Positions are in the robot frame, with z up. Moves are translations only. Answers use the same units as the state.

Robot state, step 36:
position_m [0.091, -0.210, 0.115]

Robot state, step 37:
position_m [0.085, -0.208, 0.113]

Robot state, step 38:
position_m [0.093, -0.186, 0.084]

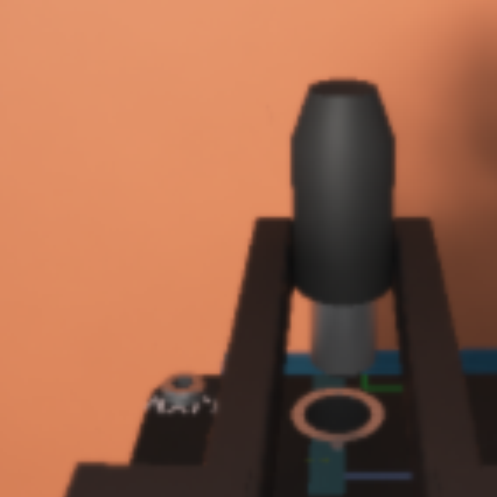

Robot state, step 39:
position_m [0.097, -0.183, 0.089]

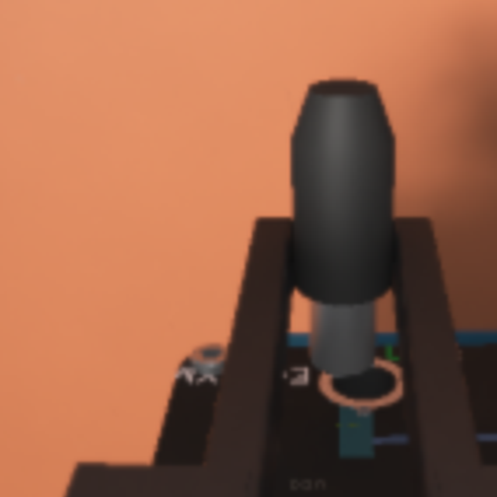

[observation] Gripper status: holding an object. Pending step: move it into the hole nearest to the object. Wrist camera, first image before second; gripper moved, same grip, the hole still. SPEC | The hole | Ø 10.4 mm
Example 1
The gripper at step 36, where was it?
[0.091, -0.210, 0.115]

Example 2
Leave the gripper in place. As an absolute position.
[0.097, -0.183, 0.089]
